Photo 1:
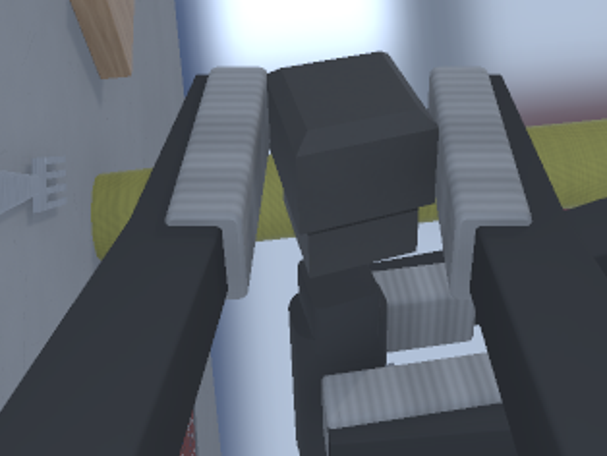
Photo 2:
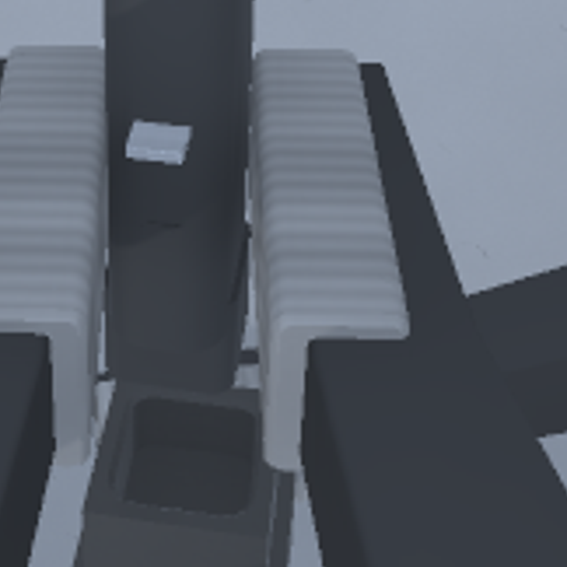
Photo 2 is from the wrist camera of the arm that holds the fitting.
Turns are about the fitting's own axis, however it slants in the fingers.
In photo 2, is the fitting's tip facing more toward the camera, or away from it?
Away

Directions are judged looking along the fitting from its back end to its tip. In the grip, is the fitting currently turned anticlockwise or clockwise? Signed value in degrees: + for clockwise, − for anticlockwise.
+9.8

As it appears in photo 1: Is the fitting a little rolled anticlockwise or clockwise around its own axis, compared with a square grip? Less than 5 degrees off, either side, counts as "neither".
Anticlockwise
